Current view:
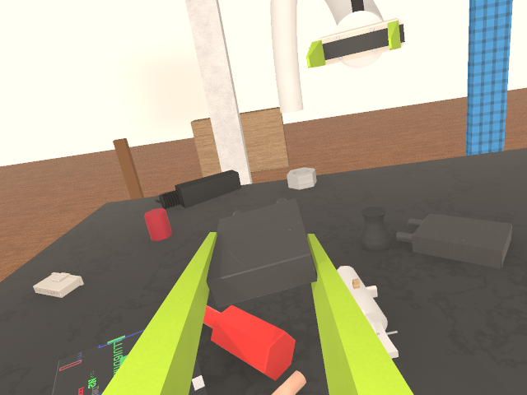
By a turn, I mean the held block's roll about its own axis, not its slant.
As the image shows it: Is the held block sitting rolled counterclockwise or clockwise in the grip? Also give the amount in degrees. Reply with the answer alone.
17.6° counterclockwise
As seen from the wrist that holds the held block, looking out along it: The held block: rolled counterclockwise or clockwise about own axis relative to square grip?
Counterclockwise
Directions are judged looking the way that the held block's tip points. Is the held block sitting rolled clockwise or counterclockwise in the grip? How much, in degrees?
17.6° counterclockwise
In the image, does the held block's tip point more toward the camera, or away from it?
Away
